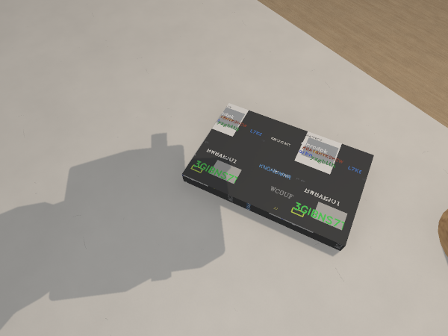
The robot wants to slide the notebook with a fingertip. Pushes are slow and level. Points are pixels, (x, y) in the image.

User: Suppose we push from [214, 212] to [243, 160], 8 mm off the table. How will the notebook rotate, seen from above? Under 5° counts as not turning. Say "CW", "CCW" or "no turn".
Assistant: CW
